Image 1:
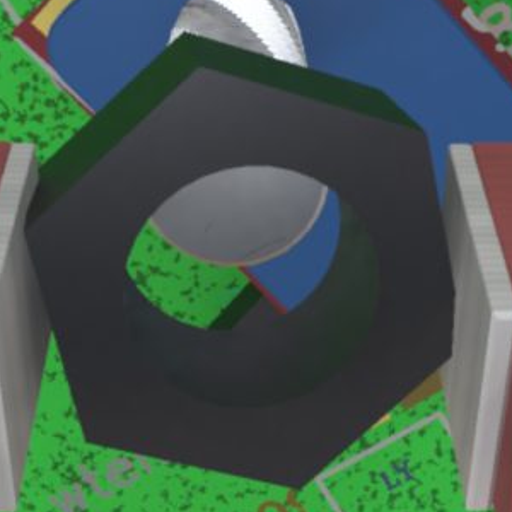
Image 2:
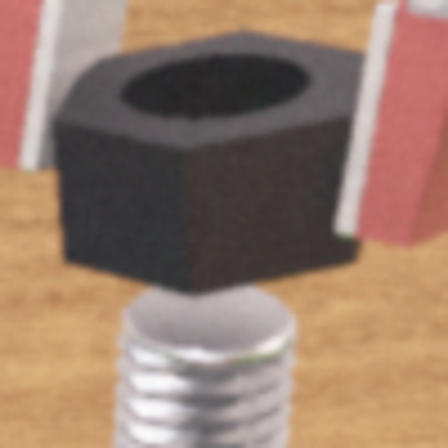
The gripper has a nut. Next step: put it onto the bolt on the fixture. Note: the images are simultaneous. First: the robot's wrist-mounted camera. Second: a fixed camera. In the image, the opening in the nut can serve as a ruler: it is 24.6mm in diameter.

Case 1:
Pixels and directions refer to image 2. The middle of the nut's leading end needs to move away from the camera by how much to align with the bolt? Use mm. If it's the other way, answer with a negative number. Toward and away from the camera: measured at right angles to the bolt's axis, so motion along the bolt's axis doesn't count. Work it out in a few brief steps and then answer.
Image 2: leading end at (222, 231), bolt at (208, 316)
Image 1: leading end at (230, 226), bolt at (232, 175)
Let g be the gap along the axis, d the offset away from image 2's camera, and s the offset to the right in image 2
s ≈ 1.1 mm
In image 2 it looks 11.3 mm out along the axis: 0.89 g + 0.45 d = 11.3
In image 1 it looks 5.6 mm out along the axis: 0.27 g + 0.89 d + 0.37 s = 5.6
Solving: g = 11.5 mm, d = 2.3 mm
Answer: -2.3
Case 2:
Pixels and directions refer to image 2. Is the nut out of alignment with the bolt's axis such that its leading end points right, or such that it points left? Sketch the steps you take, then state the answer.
Leading end at (222, 231)
20 mm back along its center line: (215, 88)
If it were straight, that would be at (231, 90)
The difference has a component of 16.7 px left
At about 7.83 px/mm, that's 16.7 / 7.83 = 2.1 mm
Its rear end leans asin(2.1 / 20) = 6° that way, so its leading end points right
Answer: Right
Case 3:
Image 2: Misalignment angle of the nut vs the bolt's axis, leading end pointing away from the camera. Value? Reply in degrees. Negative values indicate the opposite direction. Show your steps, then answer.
If it were straight, the nut would be seen about 65° from end-on
It's seen about 68° from end-on
Its rear end leans 68 - 65 = 3° farther from the camera, so its leading end points closer to the camera
Answer: -3
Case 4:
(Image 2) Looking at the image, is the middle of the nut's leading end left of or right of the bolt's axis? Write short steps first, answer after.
Leading end at (222, 231), bolt at (208, 316)
Gap along the axis ≈ 11.4 mm
Pushed straight on, it lands at (216, 308)
Its miss has a component of 7.9 px right
Scale that way ≈ 7.52 px/mm
Offset = 7.9 / 7.52 = 1.1 mm
Answer: Right
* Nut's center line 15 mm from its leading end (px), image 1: (246, 271)
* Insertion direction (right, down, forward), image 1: [-0.02, -0.31, 0.95]
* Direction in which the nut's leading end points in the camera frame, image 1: [-0.14, -0.31, 0.94]
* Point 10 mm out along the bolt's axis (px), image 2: (212, 248)
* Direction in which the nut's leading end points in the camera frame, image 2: [0.14, 0.86, 0.48]
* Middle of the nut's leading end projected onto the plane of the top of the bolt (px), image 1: (231, 197)
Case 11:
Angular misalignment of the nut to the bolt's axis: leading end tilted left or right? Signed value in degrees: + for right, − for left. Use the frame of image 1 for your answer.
-7
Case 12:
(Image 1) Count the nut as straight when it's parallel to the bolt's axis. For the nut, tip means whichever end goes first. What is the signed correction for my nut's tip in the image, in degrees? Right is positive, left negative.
7°
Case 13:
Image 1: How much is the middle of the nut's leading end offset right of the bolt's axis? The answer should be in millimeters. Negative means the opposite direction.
0.0
